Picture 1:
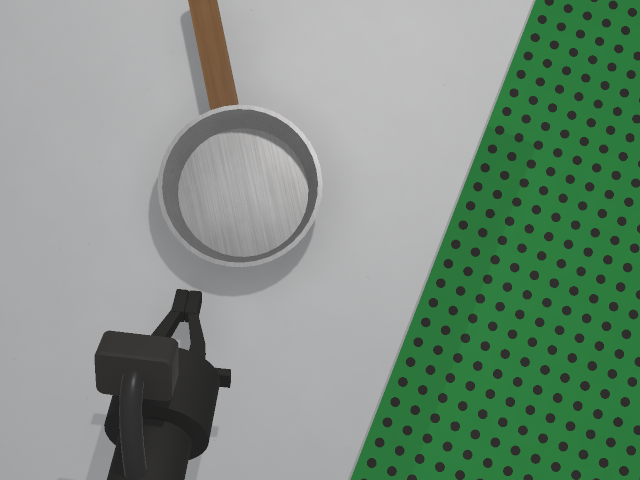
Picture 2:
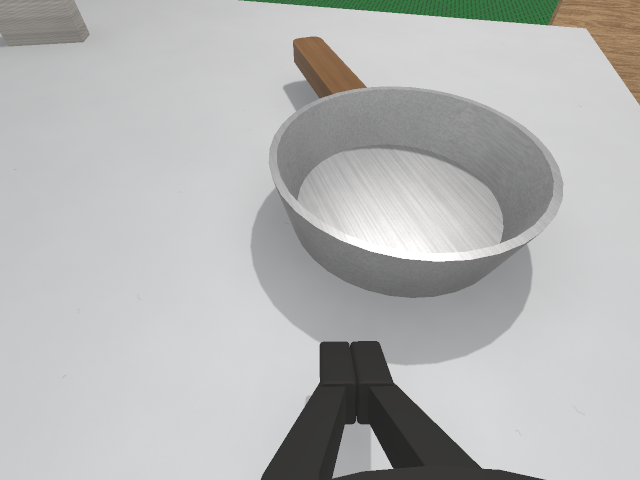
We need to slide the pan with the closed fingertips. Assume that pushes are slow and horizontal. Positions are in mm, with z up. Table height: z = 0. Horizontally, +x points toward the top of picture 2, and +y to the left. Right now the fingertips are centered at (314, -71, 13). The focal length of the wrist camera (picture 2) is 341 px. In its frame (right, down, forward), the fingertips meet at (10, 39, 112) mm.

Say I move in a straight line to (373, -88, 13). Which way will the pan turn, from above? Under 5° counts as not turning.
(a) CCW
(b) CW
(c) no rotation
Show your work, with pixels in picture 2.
The push goes from (349, 359) to (380, 228).
In picture 2, it goes mostly up.
The center of mass is at (392, 178).
The push's line passes through the center of mass.
Pushing up, through the center of mass, slides it with almost no turn.
Answer: c
